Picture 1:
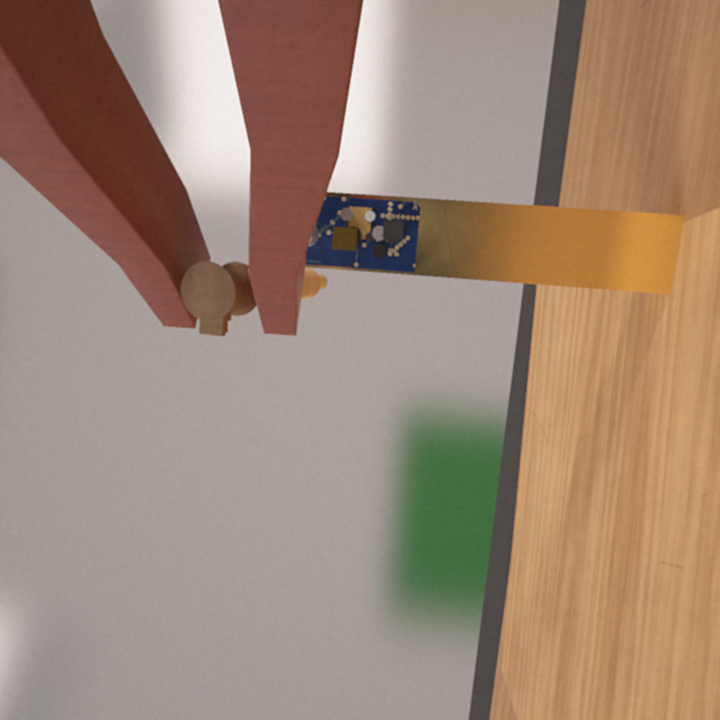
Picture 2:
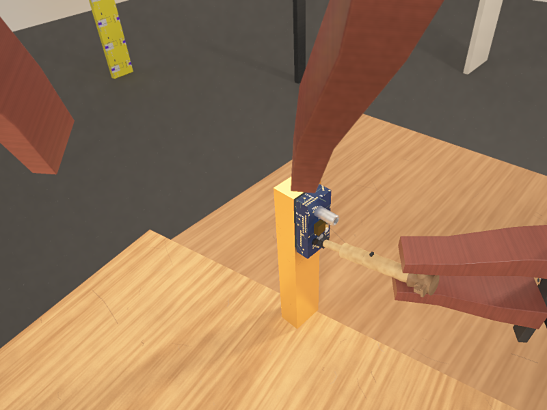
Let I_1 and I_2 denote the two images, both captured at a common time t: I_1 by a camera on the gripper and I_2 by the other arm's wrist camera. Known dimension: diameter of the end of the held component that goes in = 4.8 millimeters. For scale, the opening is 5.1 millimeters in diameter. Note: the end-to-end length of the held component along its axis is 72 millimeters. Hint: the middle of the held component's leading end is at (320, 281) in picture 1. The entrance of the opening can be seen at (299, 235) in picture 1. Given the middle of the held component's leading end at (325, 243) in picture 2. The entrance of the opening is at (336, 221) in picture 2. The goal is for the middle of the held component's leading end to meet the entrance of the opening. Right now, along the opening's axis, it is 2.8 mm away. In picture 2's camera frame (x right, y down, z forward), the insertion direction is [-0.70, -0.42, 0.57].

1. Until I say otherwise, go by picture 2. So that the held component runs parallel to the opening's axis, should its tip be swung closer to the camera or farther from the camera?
closer

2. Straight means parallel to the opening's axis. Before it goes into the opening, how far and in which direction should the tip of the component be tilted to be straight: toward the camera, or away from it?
6° toward the camera
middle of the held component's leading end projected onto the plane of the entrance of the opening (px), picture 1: (321, 281)
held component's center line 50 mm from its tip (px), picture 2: (396, 270)

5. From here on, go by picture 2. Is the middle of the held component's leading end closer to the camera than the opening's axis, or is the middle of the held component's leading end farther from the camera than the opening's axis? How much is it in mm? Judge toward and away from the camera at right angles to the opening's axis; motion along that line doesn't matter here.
closer, 3.1 mm
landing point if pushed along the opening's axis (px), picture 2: (321, 241)
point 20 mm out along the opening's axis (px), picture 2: (361, 235)

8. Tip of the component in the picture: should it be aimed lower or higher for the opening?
higher

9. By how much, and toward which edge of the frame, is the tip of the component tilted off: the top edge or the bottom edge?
9° toward the bottom edge
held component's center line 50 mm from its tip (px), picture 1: (254, 287)
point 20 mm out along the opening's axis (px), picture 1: (287, 237)

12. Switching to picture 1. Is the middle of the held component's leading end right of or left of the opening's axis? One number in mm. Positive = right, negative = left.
6.9

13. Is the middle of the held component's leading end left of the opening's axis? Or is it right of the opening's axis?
right
